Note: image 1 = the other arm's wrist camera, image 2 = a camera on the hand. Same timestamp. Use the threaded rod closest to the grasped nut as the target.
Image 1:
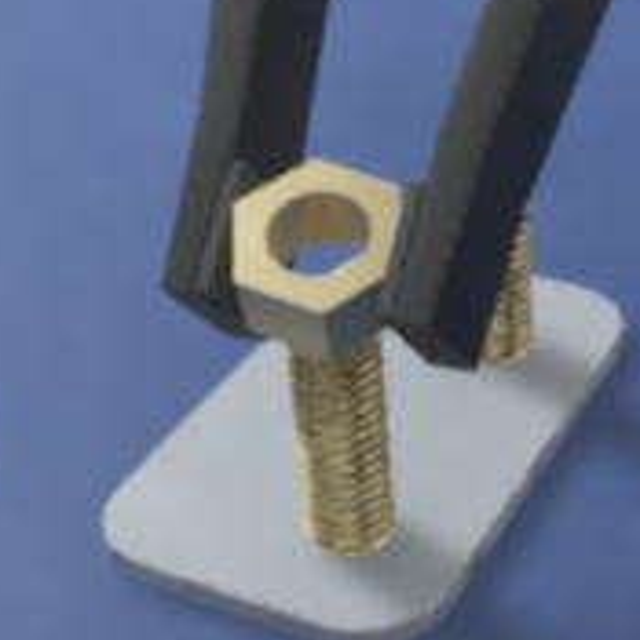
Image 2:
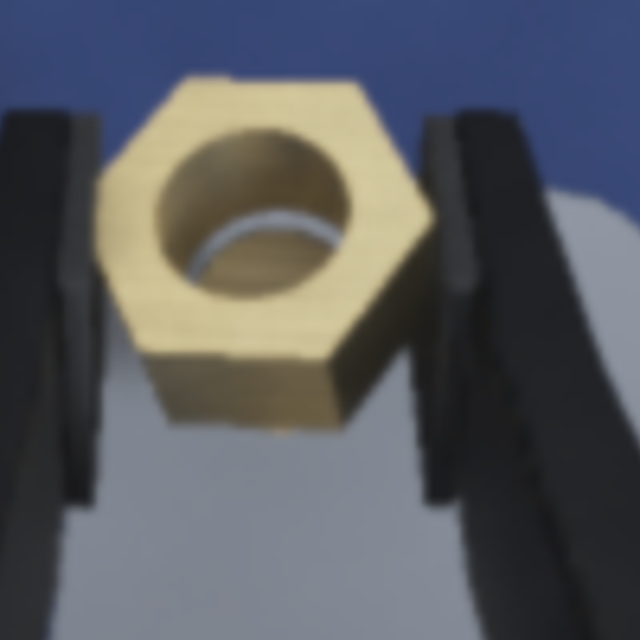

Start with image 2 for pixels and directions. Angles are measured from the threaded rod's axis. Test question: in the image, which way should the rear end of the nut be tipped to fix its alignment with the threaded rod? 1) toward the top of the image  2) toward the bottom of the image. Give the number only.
2

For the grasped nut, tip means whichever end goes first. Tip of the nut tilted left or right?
Right

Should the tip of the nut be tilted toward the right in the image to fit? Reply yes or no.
no

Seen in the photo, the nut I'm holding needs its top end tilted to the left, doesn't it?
No
